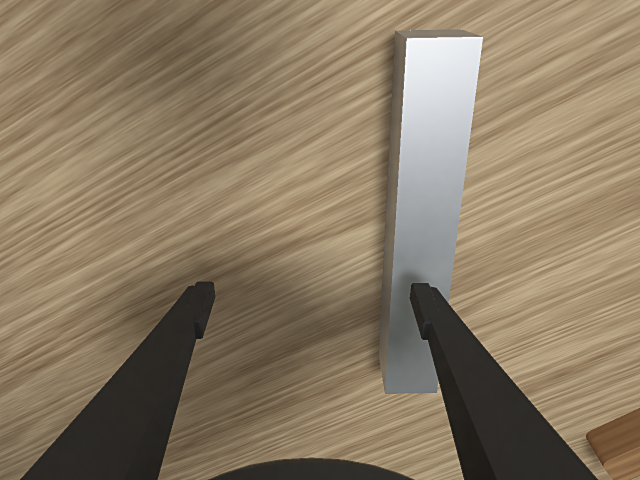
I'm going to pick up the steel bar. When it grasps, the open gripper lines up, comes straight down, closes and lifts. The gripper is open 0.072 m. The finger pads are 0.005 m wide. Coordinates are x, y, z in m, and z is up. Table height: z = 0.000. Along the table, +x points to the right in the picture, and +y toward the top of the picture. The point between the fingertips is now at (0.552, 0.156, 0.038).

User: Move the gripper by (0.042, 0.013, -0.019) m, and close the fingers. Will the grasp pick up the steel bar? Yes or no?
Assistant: Yes

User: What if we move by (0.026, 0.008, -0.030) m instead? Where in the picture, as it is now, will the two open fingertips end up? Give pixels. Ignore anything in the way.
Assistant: (288, 233) and (461, 234)

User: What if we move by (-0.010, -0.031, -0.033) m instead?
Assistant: (212, 305) and (369, 306)

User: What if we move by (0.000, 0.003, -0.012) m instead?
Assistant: (219, 265) and (405, 266)
